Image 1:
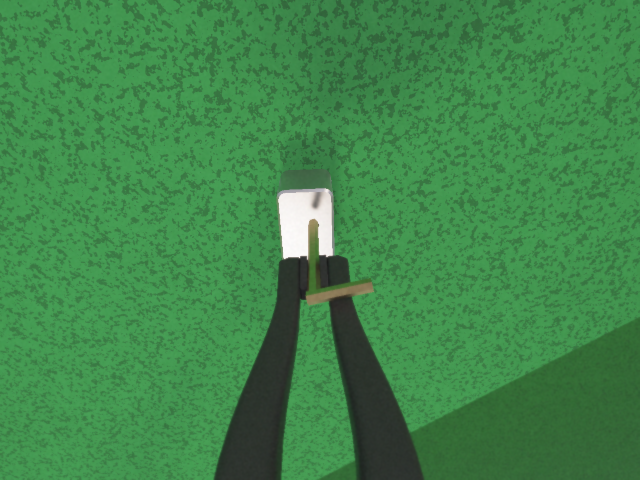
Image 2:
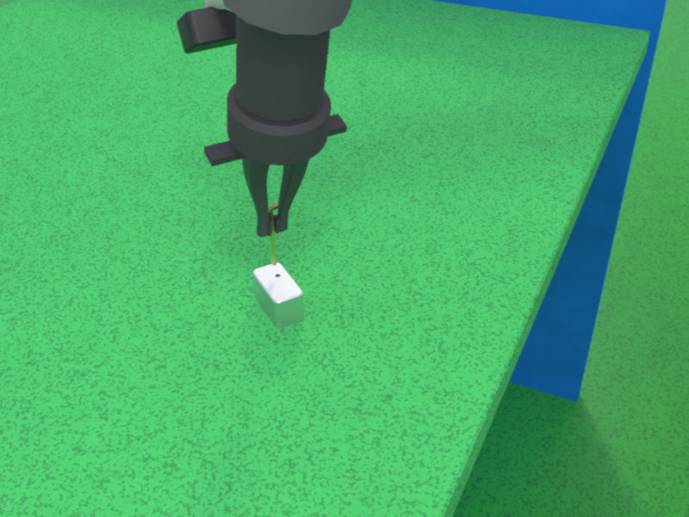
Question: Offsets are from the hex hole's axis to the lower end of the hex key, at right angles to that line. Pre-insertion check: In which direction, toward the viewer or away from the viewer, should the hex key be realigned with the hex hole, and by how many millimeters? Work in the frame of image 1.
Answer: Away from the viewer, 4.7 mm
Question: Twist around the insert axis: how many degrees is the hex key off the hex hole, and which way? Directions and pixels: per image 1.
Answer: 12°, counterclockwise
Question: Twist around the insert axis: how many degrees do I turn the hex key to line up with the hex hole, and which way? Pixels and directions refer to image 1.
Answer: 12°, clockwise
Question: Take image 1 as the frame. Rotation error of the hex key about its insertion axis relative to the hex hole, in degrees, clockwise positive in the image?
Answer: -12
